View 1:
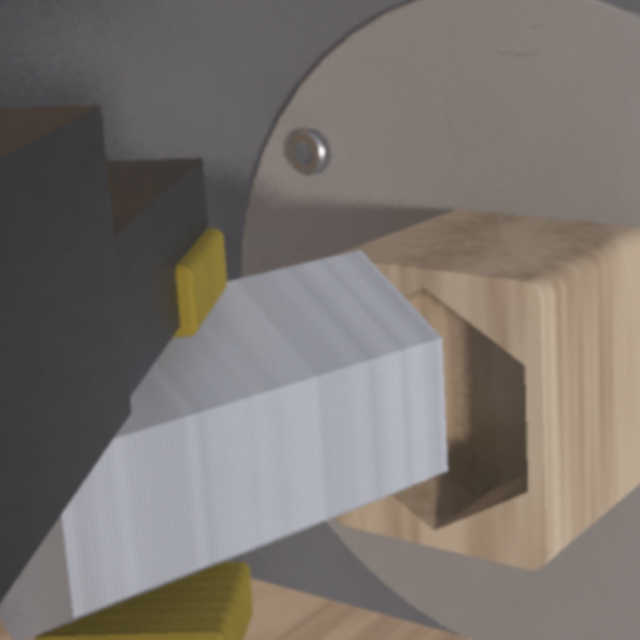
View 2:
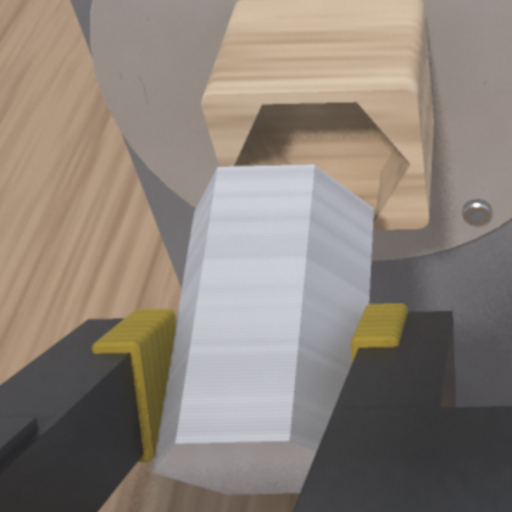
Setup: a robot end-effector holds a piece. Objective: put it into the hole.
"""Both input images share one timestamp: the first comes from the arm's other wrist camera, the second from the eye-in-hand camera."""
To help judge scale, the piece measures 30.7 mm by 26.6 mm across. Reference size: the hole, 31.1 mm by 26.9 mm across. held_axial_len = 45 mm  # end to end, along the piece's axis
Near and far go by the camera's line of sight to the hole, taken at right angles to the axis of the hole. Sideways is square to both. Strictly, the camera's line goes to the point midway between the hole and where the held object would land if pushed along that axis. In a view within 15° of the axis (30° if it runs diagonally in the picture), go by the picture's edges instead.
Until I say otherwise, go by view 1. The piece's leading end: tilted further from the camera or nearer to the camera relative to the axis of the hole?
Nearer
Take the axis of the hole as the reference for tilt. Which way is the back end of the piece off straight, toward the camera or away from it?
Away from the camera, by 13.2°.
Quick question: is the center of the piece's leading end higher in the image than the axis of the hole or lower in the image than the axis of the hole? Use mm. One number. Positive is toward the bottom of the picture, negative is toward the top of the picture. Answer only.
-6.8
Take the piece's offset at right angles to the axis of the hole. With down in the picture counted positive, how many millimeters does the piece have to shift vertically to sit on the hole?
6.8 mm
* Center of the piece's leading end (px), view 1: (367, 378)
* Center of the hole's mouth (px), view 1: (428, 411)
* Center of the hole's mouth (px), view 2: (321, 166)
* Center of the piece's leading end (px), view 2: (284, 210)
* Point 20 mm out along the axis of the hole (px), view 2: (307, 247)
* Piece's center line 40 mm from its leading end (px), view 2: (259, 437)
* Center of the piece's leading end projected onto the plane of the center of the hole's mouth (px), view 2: (290, 181)
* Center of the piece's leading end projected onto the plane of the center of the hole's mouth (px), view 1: (404, 360)
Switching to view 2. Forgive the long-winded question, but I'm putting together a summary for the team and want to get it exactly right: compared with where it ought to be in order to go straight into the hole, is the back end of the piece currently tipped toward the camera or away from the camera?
Away
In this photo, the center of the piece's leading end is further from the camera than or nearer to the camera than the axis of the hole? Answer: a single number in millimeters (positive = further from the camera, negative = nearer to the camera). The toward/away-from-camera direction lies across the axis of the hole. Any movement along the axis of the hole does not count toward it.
+4.9
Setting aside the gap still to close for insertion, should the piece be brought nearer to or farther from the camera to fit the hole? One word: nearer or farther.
nearer
